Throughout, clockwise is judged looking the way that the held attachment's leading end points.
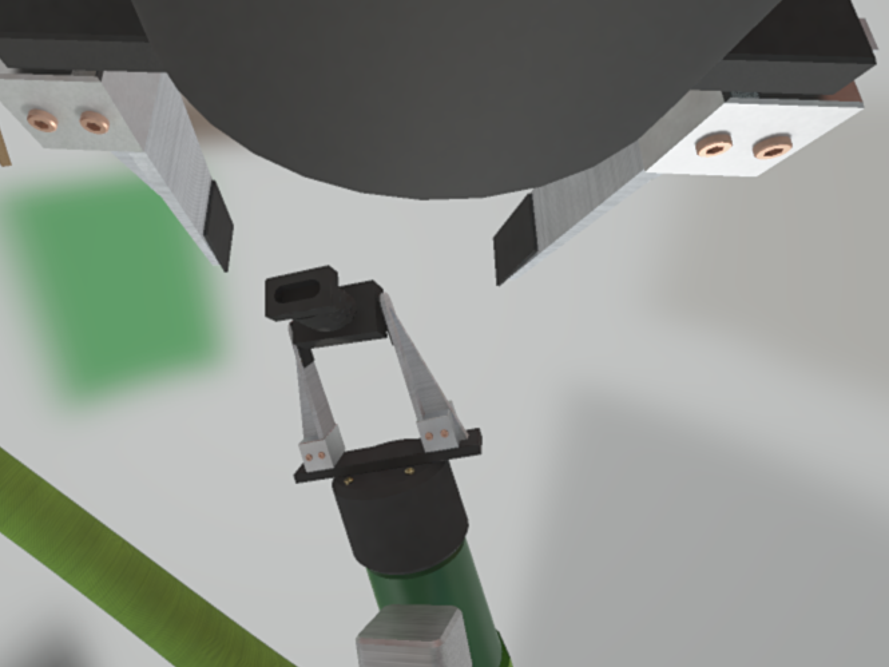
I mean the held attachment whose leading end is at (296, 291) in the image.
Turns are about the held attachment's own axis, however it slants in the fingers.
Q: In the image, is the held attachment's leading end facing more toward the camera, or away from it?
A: Toward
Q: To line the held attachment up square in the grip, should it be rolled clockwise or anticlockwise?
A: Clockwise
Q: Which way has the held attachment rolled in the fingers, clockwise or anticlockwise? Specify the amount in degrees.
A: Anticlockwise, 7°
